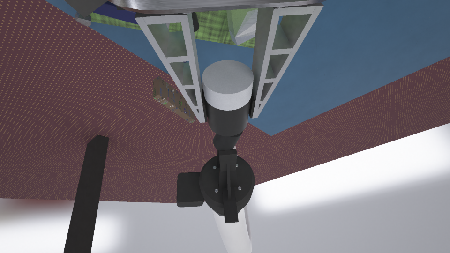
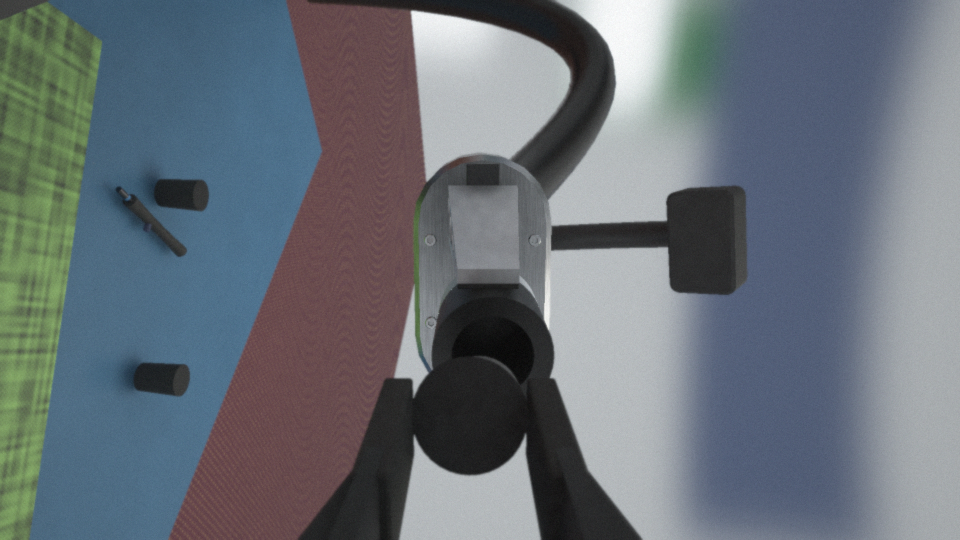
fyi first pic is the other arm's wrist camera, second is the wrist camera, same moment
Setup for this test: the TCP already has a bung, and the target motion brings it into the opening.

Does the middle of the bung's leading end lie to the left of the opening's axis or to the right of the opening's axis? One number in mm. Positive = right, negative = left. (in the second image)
-4.3
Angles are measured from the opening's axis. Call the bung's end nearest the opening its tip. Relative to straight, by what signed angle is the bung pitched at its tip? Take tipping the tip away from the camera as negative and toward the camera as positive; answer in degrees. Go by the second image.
-16°
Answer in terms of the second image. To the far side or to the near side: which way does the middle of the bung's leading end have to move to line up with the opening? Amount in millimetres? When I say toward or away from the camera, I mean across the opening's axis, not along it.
4.4 mm to the near side
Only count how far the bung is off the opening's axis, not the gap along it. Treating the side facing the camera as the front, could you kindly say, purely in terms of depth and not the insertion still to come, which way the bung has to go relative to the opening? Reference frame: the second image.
Toward the front
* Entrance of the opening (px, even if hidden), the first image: (227, 119)
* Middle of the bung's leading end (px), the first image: (232, 127)
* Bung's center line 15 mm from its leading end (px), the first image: (227, 135)
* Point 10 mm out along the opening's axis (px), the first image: (227, 126)
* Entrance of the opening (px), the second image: (492, 356)
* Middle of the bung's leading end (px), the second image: (478, 398)
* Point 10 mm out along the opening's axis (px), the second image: (494, 369)
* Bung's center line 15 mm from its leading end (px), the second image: (474, 406)
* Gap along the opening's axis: 17.3 mm
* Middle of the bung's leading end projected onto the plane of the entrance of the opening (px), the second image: (477, 373)
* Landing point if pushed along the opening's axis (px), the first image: (232, 115)
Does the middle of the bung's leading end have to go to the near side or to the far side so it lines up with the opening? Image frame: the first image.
Near side
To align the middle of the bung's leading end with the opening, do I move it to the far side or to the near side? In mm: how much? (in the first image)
4.5 mm to the near side
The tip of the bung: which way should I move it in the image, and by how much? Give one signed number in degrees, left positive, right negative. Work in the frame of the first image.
16°
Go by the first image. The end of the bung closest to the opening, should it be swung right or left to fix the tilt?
It should be swung left.
